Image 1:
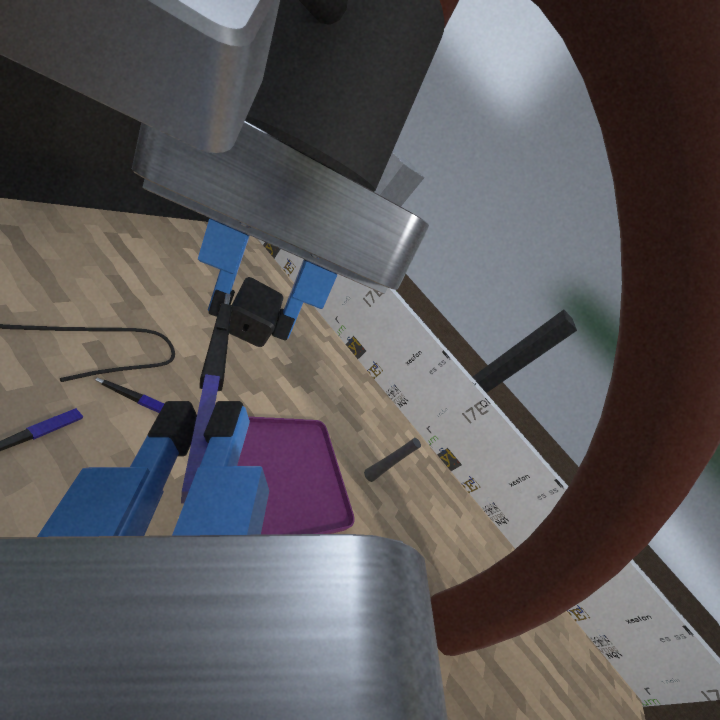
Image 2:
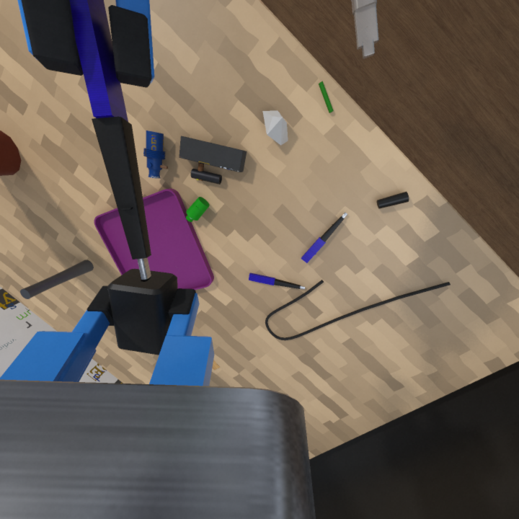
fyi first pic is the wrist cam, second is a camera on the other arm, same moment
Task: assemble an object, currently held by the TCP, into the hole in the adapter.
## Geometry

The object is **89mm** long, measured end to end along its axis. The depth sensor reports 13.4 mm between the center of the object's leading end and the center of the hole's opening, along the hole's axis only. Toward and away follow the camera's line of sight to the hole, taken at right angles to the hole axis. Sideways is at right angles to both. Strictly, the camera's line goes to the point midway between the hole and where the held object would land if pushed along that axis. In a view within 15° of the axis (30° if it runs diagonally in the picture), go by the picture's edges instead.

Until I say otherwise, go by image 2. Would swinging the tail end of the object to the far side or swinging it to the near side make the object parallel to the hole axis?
Near side
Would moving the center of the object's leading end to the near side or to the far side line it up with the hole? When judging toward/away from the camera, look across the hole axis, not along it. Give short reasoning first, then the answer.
Image 2: leading end at (146, 277), hole at (146, 278)
Image 1: leading end at (227, 296), hole at (245, 327)
Let g be the gap along the axis, d the offset away from image 2's camera, and s the offset to the right in image 2
s ≈ 0.2 mm
In image 2 it looks 0.4 mm out along the axis: 0.9 g + 0.44 d = 0.4
In image 1 it looks -12.1 mm across the axis (right is positive): 0.45 d - 0.89 s = -12.1
Solving: g = 13.4 mm, d = -26.5 mm
Final answer: Far side
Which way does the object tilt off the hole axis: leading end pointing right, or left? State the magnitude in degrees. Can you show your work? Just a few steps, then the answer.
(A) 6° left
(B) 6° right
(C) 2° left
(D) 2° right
Leading end at (146, 277)
50 mm back along its center line: (110, 113)
If it were straight, that would be at (128, 106)
The difference has a component of 20.1 px left
At about 4.18 px/mm, that's 20.1 / 4.18 = 4.8 mm
Its tail end leans asin(4.8 / 50) = 6° that way, so its leading end points right
Final answer: B
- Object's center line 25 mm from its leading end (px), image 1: (220, 338)
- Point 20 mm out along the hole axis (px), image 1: (236, 351)
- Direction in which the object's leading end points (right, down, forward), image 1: [-0.10, -0.79, 0.61]
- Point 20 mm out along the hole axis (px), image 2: (141, 235)
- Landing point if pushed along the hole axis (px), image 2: (150, 311)
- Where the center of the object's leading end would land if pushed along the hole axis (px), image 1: (235, 282)
